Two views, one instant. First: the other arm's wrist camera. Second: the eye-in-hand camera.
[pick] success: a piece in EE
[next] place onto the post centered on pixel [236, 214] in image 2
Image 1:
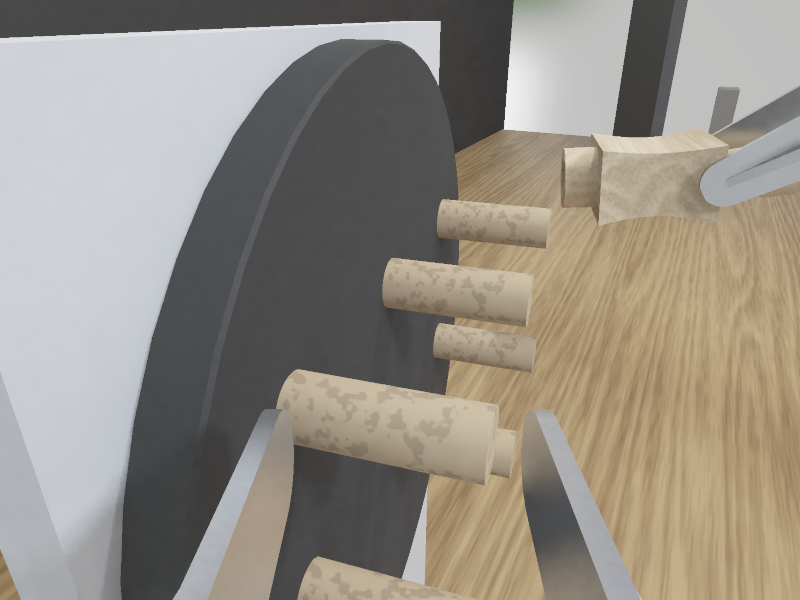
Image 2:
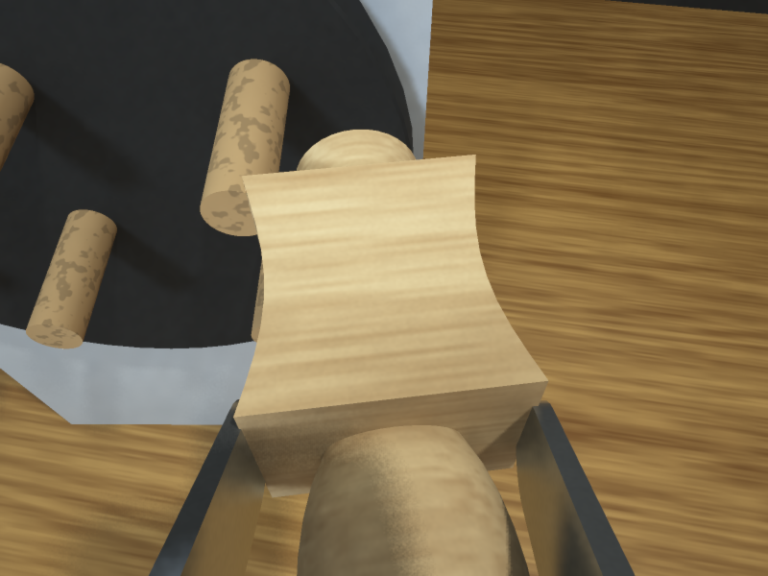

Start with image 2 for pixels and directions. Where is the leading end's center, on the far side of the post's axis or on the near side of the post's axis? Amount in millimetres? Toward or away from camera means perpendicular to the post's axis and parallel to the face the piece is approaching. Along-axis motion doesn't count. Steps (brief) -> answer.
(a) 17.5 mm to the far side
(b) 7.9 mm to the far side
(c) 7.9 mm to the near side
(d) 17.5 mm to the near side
Image 2: leading end at (357, 178), post at (236, 214)
Image 1: leading end at (562, 178), post at (548, 228)
Let g be the gap along the axis, d the offset away from image 2's camera, and s the offset to the right in image 2
s ≈ 22.2 mm
In image 2 it looks -10.8 mm out along the axis: 0.79 g + 0.61 d - 0.07 s = -10.8
In image 1 it looks -19.8 mm across the axis (down is positive): 0.99 d - 0.11 s = -19.8
Solving: g = 1.8 mm, d = -17.5 mm
Answer: d

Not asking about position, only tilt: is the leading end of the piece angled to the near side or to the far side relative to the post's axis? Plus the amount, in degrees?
Far side, 6°

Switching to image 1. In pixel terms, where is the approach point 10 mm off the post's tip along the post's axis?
(577, 231)

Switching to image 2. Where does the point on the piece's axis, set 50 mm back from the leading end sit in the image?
(391, 430)

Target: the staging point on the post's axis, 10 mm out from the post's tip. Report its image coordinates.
(229, 254)

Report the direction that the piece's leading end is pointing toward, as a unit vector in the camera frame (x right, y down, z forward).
[-0.12, -0.79, 0.60]

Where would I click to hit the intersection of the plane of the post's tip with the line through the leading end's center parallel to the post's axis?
(357, 171)

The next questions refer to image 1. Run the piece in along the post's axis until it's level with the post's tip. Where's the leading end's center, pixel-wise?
(557, 178)
